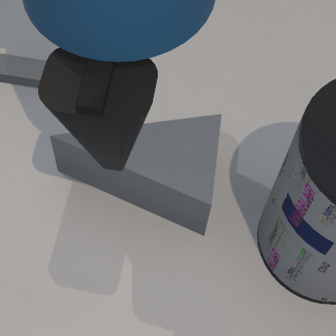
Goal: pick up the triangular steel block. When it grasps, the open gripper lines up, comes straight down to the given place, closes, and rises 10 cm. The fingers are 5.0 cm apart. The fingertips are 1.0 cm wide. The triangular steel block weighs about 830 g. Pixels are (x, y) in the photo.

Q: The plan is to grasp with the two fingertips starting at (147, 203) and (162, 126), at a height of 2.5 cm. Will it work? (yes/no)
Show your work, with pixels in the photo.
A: Way in: clear.
The fingers overlap it by 1.6 cm from their tips.
Width at the pads: 3.9 cm
Once gripped, the pads press on it about 15° from head-on.
Weight: about 830 g
Center of mass: (159, 168), 0.3 cm horizontally from the middle of where it's gripped
The pads can hold that.
Answer: yes
